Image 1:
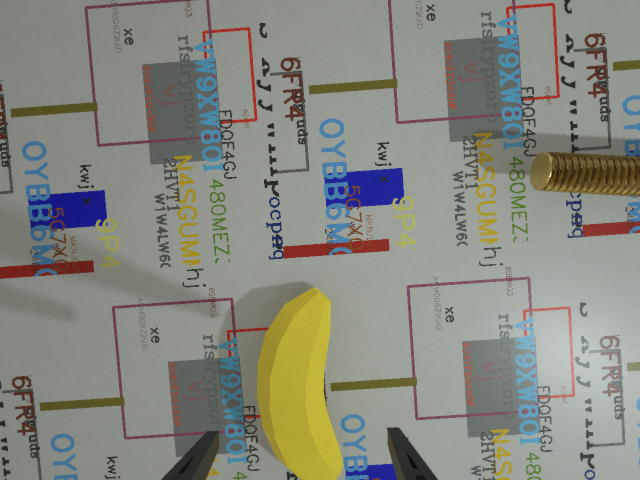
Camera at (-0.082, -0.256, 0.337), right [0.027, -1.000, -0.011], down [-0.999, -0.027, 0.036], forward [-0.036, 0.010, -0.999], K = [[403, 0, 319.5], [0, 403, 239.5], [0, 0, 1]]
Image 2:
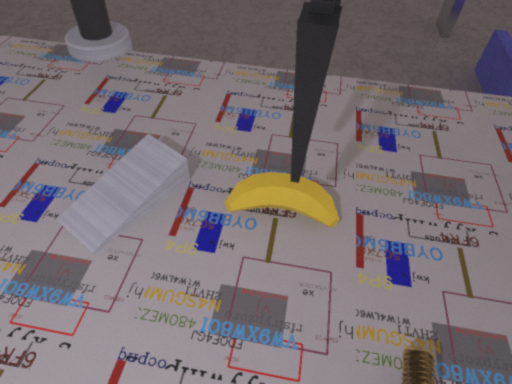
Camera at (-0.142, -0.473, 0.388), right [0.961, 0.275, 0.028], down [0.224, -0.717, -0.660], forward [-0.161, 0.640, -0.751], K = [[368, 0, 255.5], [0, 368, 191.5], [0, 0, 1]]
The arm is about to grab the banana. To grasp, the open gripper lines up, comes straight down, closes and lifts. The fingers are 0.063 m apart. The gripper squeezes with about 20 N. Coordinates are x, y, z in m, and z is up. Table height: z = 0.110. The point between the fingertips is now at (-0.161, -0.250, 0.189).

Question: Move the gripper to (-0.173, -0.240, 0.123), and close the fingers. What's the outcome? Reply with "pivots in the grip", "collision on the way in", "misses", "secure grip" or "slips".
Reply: secure grip
